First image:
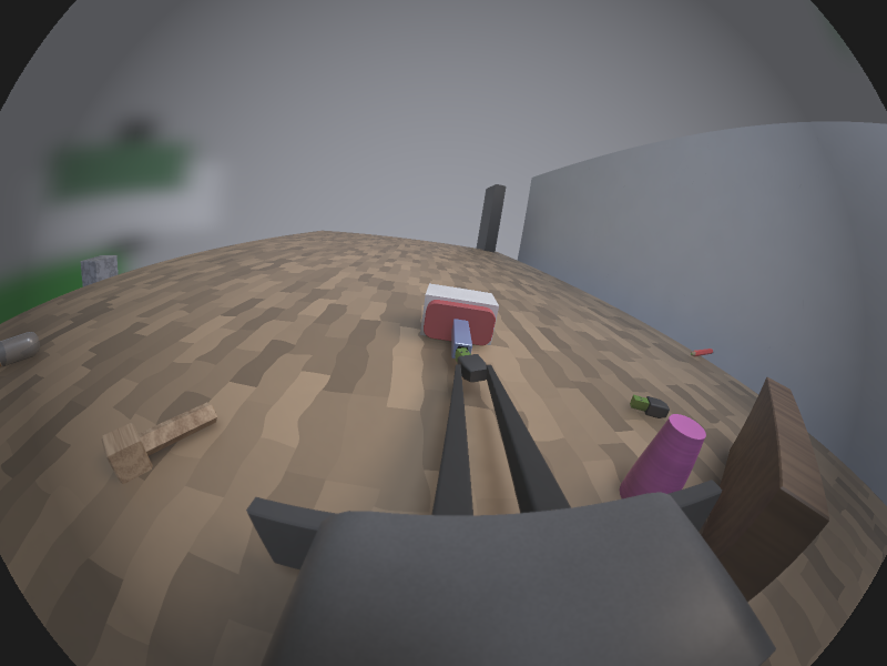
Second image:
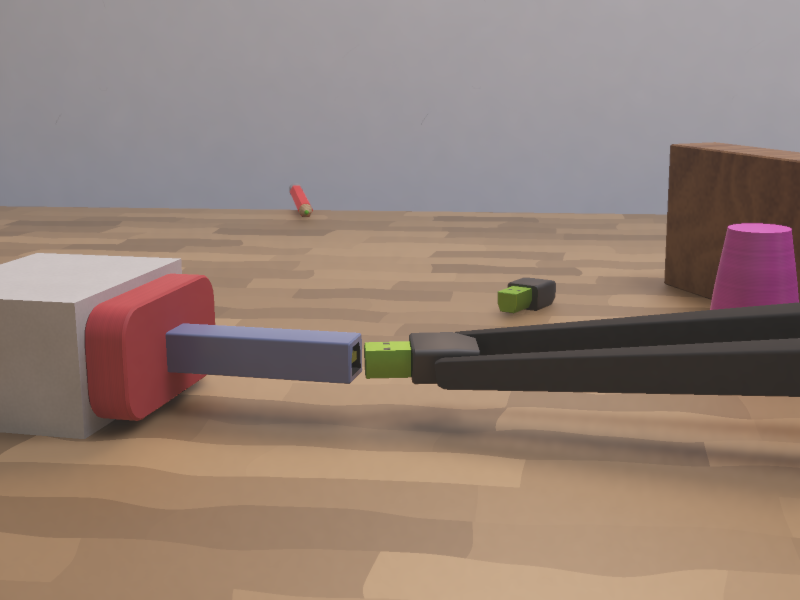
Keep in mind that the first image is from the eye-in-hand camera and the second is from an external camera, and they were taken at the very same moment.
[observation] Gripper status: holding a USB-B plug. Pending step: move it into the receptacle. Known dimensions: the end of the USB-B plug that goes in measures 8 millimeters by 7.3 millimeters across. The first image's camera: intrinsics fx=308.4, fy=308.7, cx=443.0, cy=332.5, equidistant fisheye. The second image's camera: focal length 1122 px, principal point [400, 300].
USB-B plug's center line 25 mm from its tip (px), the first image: [475, 372]
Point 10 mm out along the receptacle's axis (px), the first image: [462, 358]
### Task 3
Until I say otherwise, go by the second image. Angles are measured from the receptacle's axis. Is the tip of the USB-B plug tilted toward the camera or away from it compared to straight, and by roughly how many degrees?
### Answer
Toward the camera, 17°
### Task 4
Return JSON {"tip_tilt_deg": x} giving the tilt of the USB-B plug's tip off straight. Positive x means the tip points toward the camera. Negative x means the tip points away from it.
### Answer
{"tip_tilt_deg": 17}
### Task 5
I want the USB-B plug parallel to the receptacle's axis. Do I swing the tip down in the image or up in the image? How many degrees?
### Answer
Up, 5°
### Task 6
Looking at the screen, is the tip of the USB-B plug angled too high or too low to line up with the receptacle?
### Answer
Too low
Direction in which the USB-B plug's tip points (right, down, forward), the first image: [-0.29, -0.37, 0.88]
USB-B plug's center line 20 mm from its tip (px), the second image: [441, 357]
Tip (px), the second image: [364, 359]
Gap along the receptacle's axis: 2.6 mm
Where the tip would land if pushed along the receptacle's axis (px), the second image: [355, 358]
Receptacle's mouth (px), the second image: [356, 358]
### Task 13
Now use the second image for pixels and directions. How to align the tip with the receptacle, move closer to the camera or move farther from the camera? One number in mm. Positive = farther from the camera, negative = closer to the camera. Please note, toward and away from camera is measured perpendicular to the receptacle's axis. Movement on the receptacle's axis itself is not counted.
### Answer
0.8
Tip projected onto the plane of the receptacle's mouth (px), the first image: [460, 351]
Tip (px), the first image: [460, 353]
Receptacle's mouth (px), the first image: [462, 351]
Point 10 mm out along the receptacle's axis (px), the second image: [393, 360]
